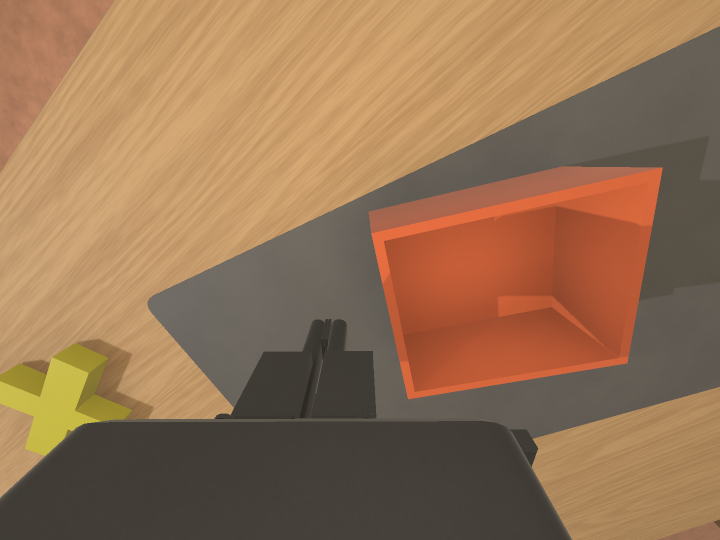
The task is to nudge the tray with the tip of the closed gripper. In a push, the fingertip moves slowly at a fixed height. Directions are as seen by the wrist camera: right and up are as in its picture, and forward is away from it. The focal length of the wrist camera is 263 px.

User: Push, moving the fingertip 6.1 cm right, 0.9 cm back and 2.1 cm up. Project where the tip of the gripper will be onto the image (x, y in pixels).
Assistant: [465, 287]

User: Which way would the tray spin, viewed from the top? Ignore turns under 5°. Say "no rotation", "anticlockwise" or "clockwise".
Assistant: clockwise
